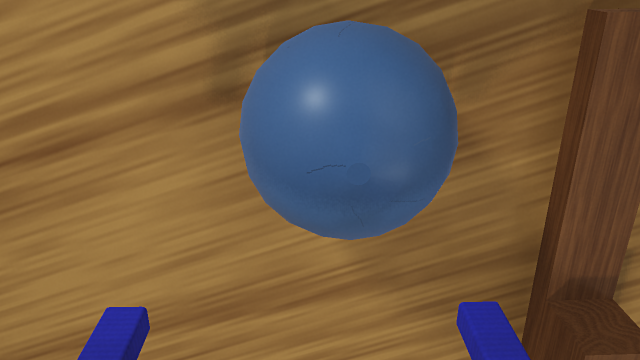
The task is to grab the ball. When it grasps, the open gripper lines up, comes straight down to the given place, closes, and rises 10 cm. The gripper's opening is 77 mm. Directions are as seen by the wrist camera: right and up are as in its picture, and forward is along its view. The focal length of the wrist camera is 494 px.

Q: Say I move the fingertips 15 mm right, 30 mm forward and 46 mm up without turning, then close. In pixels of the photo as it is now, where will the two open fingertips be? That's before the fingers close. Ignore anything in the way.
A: (230, 140) and (476, 139)

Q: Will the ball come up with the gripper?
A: Yes
